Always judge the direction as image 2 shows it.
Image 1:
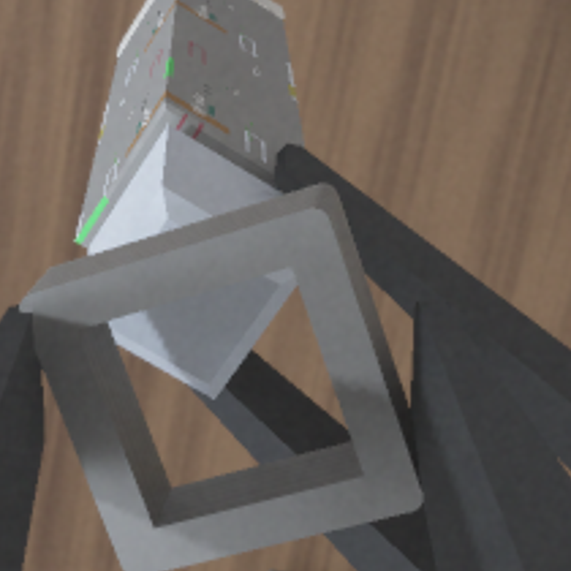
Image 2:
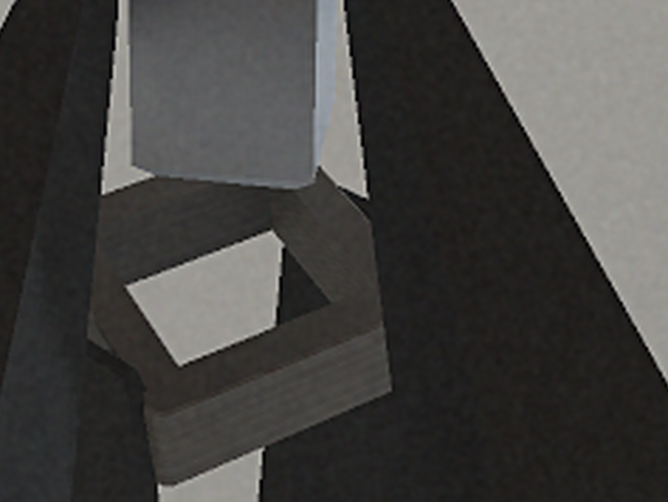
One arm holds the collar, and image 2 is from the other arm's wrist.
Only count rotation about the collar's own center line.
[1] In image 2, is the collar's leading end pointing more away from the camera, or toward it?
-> Toward

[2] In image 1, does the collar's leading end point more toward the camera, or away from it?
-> Away

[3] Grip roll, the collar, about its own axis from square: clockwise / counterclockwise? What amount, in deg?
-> Clockwise, 19°
